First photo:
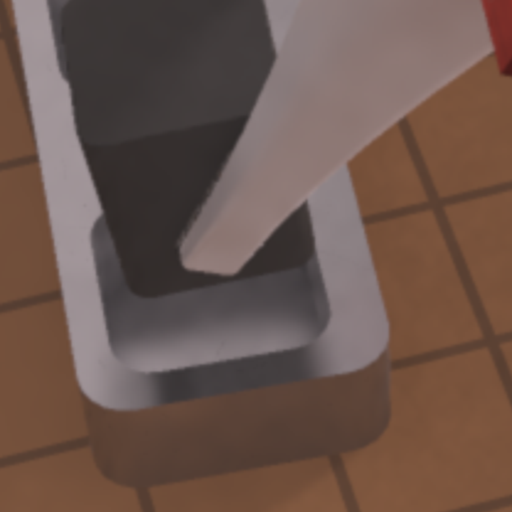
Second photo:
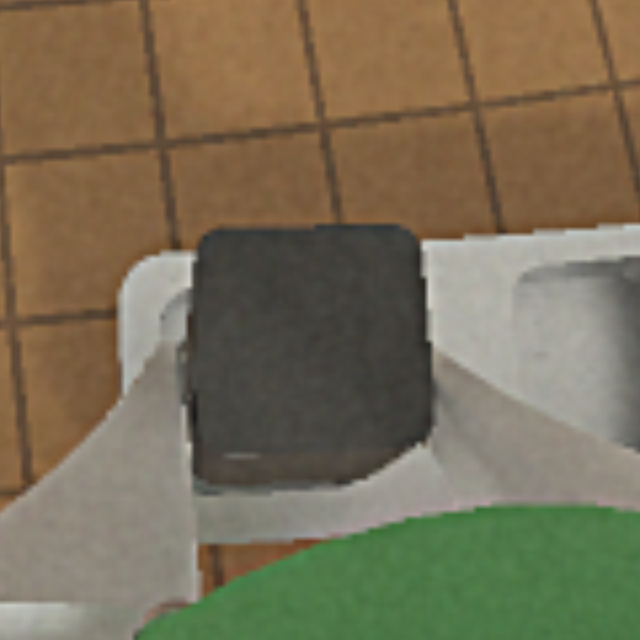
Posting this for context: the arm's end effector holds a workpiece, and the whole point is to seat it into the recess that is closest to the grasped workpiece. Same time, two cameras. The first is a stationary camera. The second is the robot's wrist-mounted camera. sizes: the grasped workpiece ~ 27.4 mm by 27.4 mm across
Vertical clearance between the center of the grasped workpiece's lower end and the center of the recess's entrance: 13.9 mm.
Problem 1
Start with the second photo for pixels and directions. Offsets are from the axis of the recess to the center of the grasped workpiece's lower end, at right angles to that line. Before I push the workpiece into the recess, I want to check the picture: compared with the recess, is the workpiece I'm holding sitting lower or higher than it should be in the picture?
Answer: lower
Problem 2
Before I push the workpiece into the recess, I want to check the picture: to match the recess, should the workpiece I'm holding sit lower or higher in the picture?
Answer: higher
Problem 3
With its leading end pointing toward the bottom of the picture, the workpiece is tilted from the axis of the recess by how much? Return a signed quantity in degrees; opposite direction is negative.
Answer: 6
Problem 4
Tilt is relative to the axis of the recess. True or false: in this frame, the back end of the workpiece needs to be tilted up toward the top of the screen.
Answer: False
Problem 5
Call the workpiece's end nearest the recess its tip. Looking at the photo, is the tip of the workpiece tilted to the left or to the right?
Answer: To the right.
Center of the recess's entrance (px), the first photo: (208, 273)
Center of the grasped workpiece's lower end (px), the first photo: (211, 208)
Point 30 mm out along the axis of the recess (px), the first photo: (193, 136)
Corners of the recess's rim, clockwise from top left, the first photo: (84, 209), (297, 173), (338, 340), (115, 379)
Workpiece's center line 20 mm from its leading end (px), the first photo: (187, 119)
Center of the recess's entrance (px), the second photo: (269, 386)
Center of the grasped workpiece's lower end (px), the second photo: (284, 389)
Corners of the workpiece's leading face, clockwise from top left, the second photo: (186, 298), (374, 294), (384, 479), (188, 485)
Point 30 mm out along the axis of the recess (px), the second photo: (297, 368)
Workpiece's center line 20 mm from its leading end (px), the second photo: (300, 360)
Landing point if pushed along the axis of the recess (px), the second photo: (272, 396)
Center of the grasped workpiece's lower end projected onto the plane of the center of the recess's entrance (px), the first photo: (218, 270)
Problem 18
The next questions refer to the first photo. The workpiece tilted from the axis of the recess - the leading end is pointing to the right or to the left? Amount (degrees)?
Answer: 6 degrees right
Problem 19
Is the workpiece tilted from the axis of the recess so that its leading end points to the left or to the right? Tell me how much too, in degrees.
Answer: 6 degrees right
